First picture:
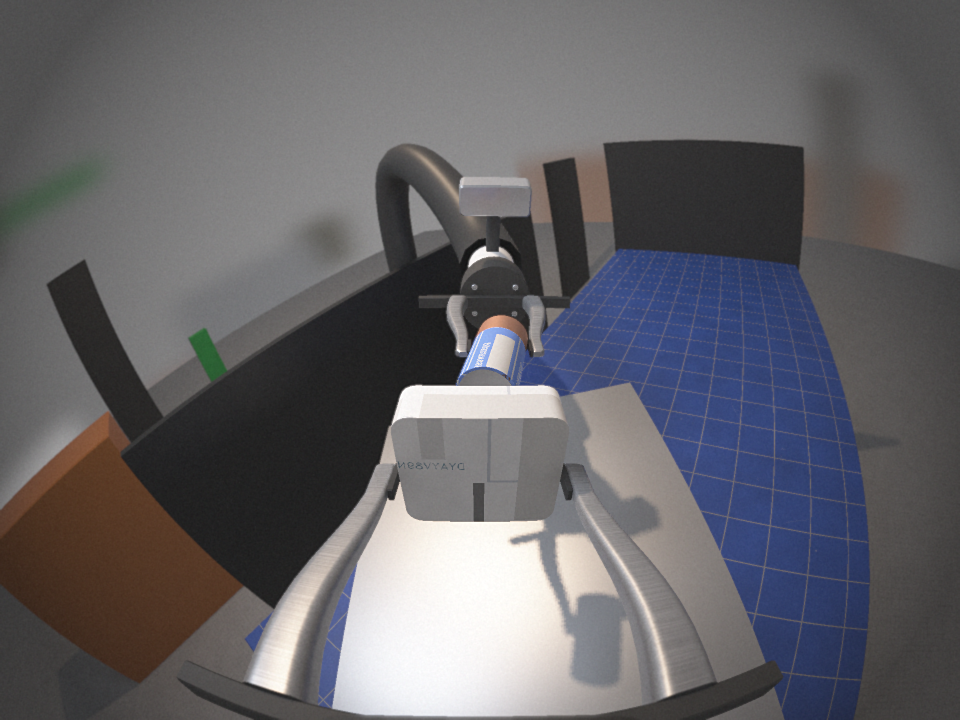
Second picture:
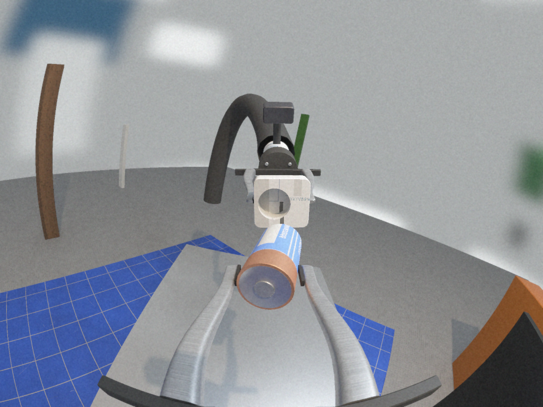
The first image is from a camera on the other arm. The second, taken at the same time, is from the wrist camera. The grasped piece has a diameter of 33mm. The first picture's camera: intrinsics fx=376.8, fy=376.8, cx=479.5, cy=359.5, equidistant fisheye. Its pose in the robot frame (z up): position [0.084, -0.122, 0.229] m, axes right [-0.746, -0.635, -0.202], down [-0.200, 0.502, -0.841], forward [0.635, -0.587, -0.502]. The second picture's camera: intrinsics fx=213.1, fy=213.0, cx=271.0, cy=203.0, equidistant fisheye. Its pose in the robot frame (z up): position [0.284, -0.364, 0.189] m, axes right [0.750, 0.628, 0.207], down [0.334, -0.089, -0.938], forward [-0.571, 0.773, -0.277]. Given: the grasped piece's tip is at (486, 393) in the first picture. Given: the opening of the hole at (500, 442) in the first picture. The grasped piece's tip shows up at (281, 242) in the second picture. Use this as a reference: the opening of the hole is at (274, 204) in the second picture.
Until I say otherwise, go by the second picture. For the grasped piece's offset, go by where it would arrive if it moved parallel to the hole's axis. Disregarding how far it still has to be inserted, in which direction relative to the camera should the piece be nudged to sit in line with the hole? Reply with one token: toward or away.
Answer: toward
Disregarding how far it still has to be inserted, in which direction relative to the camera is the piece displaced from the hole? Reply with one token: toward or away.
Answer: away
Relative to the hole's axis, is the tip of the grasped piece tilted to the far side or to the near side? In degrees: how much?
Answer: 5° to the far side
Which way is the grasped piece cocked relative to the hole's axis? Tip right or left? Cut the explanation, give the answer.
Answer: Right
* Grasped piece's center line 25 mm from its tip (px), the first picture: (494, 367)
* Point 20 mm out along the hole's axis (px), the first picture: (498, 412)
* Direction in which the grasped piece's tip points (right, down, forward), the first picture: [-0.20, 0.53, -0.83]
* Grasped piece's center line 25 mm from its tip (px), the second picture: (275, 257)
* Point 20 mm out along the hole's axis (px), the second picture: (274, 211)
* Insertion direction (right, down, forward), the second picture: [-0.01, -0.31, 0.95]
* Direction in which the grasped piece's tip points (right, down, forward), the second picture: [0.19, -0.25, 0.95]
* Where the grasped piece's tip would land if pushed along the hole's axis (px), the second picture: (278, 217)
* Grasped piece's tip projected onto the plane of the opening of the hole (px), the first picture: (488, 468)
